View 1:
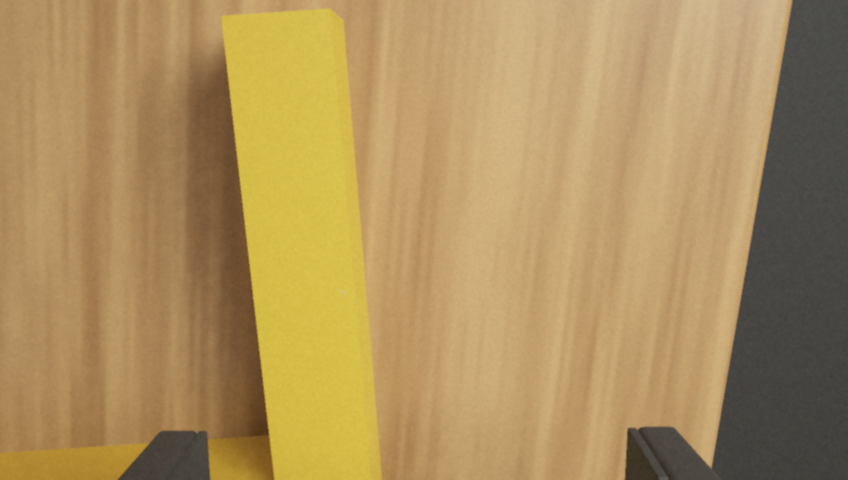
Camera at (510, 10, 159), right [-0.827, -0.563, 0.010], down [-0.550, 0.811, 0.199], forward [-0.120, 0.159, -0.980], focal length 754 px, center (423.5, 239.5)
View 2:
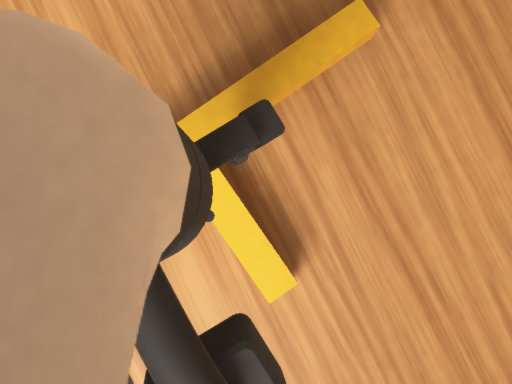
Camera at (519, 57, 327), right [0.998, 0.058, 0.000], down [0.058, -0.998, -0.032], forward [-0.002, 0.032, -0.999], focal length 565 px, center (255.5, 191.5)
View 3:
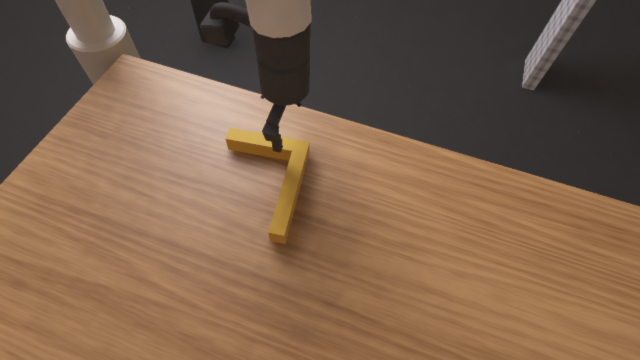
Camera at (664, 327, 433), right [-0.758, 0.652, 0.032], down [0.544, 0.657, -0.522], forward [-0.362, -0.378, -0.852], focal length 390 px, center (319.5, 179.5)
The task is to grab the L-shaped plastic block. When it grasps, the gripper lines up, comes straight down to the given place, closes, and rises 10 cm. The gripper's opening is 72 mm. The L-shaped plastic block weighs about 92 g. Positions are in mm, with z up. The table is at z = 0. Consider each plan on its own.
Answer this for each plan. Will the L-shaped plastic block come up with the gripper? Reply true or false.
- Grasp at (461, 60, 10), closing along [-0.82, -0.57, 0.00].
false
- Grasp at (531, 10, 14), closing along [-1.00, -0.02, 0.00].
false
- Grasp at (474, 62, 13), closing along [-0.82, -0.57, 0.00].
true
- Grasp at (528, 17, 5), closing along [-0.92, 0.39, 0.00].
false
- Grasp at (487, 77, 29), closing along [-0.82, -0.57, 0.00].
false
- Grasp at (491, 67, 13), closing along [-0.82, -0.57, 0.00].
true
